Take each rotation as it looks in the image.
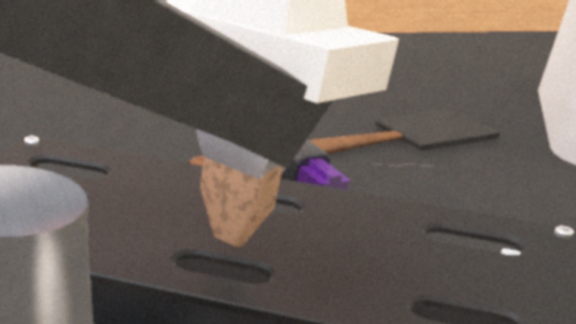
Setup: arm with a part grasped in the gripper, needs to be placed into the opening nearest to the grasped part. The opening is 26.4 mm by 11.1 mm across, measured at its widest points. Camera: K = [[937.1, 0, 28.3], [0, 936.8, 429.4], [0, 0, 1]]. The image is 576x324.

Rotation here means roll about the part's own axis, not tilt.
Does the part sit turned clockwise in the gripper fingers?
no

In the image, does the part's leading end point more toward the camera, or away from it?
away
